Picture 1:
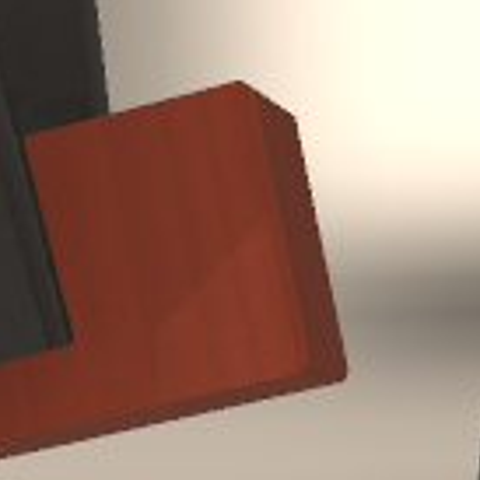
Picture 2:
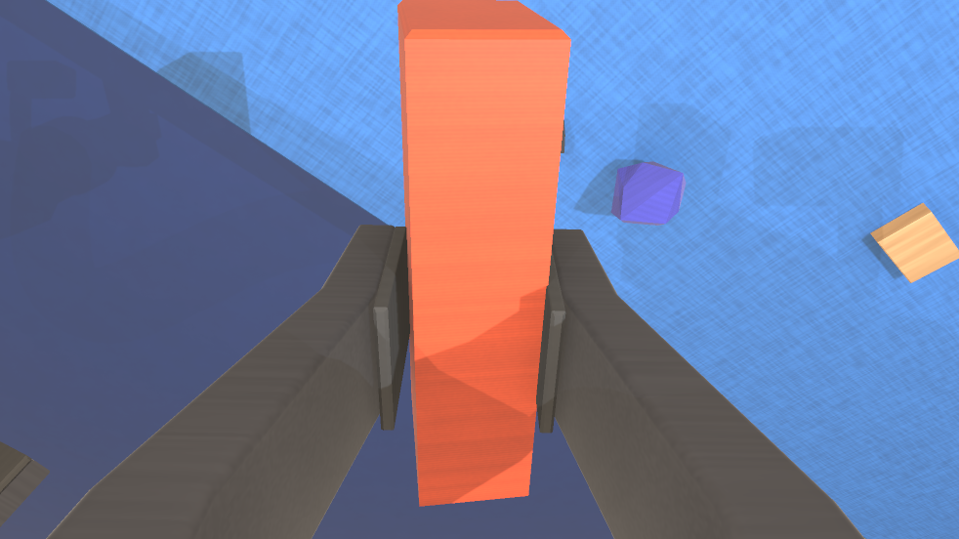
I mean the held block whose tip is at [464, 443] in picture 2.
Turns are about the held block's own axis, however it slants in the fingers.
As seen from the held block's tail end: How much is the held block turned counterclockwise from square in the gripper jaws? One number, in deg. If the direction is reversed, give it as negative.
+8

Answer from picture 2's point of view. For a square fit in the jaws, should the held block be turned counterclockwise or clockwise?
Clockwise

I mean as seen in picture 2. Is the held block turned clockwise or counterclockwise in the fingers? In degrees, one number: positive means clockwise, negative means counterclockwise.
-8

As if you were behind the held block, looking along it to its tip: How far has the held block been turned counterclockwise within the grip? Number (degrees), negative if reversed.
+8
